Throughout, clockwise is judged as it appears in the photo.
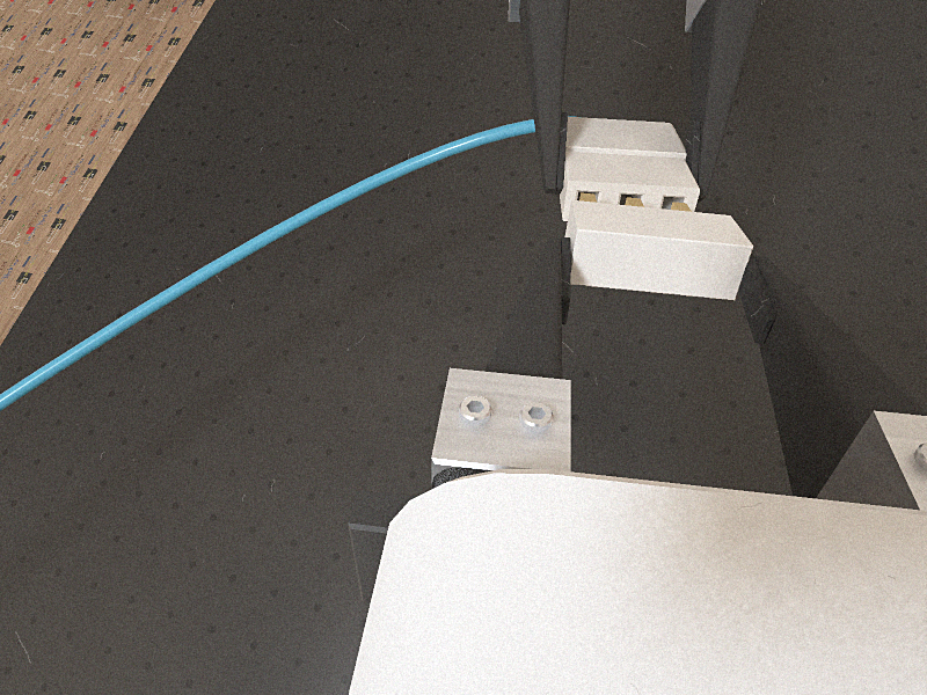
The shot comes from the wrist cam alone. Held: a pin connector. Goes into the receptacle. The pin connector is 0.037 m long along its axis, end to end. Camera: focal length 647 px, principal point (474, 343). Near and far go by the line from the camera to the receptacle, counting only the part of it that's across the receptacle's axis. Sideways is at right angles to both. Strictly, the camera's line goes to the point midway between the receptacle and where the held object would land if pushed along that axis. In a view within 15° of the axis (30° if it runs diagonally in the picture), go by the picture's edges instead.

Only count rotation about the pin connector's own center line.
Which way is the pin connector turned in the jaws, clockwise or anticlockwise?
Clockwise
